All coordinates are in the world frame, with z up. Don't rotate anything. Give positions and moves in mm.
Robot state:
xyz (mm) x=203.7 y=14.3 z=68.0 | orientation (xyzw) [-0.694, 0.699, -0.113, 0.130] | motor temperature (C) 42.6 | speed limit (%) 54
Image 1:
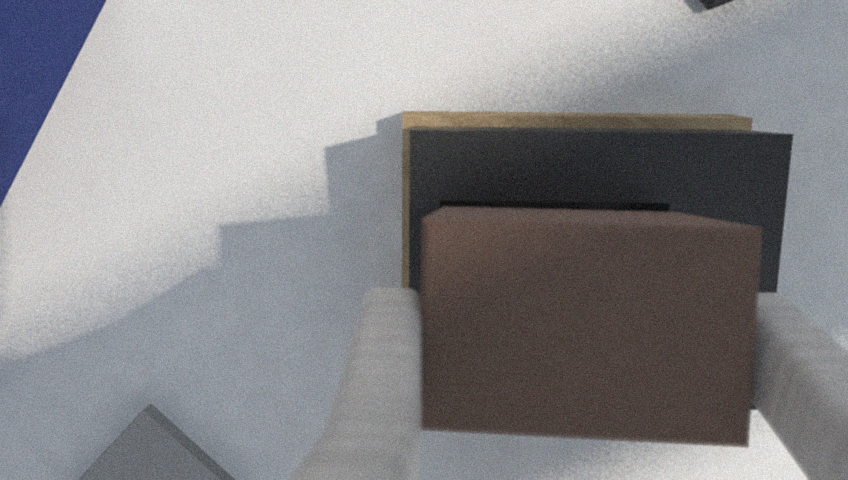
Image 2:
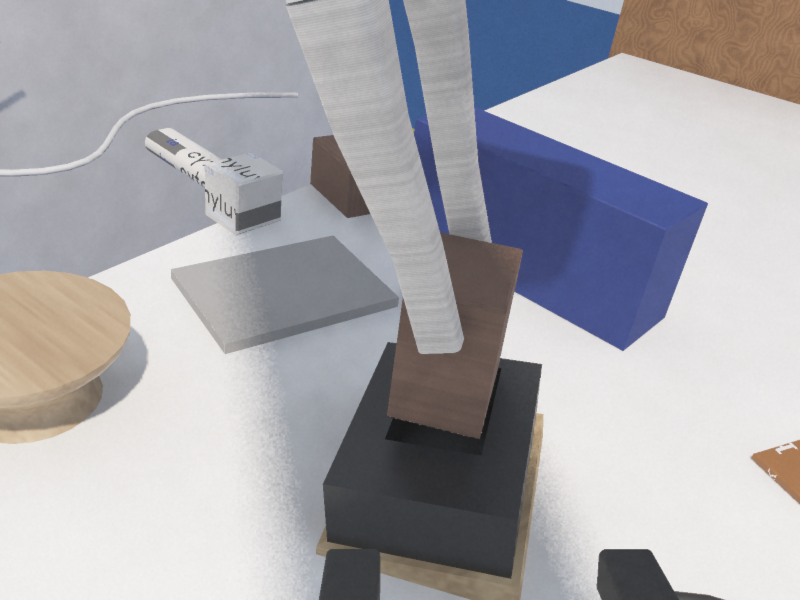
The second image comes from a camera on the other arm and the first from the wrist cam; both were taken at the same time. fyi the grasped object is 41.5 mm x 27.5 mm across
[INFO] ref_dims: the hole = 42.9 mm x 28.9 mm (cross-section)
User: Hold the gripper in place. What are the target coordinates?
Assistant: x=203.7 y=14.3 z=68.0
